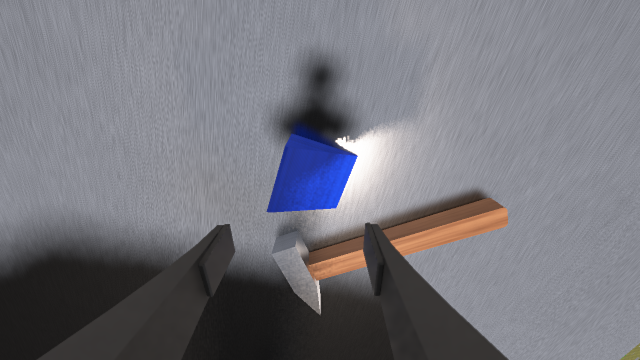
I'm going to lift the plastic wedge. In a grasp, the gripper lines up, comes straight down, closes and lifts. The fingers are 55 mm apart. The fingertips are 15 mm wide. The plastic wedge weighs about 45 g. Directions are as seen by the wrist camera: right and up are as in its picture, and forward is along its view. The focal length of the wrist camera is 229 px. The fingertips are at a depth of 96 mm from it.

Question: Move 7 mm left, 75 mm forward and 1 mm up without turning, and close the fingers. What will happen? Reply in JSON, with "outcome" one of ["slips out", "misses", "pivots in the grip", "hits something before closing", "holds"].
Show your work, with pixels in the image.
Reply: Open fingertips: (261, 211) and (335, 210)
Their height above the table: 20 mm
Way in: clear.
The fingers overlap it by 12 mm from their tips.
They meet a corner or a slope.
That's too steep for friction to hold.
Answer: {"outcome": "slips out"}

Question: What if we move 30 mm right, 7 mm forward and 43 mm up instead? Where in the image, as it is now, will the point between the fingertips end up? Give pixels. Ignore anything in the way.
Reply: (365, 138)

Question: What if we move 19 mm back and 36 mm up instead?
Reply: (292, 143)

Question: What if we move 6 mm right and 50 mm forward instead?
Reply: (315, 217)

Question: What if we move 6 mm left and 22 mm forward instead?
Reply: (290, 226)

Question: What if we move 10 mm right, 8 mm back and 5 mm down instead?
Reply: (322, 256)

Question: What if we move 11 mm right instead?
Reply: (325, 237)

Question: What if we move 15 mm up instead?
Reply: (298, 201)
